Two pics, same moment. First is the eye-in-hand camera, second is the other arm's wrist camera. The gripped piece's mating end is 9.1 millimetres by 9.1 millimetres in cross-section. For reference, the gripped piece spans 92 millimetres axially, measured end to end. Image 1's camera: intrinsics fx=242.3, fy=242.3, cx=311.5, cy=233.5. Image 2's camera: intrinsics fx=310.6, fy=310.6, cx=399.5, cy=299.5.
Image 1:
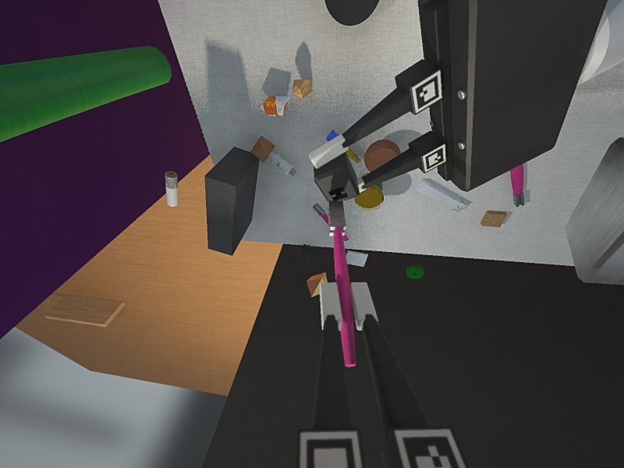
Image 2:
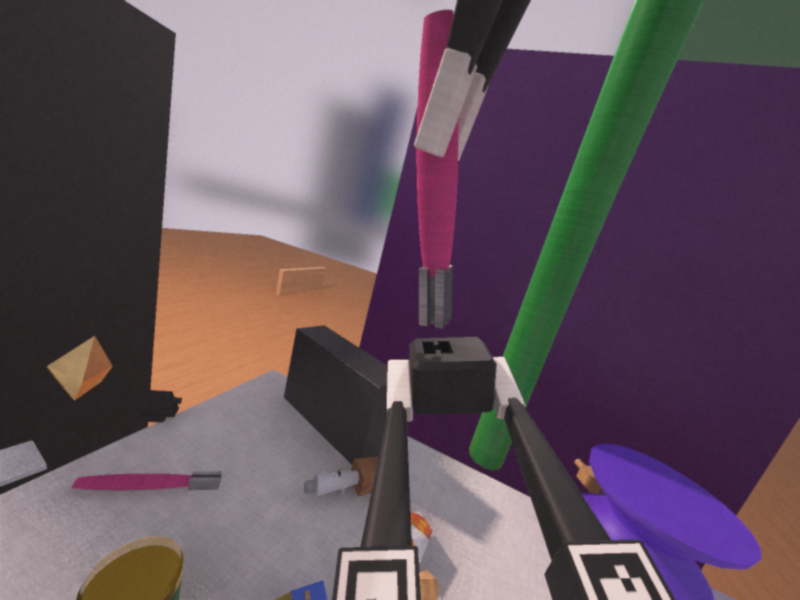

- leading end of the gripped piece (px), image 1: (335, 205)
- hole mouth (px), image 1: (338, 194)
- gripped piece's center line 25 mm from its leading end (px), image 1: (338, 237)
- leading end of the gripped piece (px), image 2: (435, 322)
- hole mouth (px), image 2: (437, 347)
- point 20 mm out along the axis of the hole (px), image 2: (437, 295)
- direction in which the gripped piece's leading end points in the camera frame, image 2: [0.03, 0.95, 0.30]
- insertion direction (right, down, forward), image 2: [0.03, 0.95, 0.30]
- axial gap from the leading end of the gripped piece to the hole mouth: 8.4 mm
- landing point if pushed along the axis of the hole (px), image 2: (435, 343)
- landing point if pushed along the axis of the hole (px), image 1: (334, 196)
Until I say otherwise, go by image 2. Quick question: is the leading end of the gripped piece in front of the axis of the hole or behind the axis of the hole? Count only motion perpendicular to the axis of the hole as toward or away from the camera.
behind
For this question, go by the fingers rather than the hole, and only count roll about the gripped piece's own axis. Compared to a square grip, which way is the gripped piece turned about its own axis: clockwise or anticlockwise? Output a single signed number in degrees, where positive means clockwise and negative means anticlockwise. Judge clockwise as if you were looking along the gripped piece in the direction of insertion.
0
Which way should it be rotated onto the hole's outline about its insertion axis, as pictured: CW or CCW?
CCW
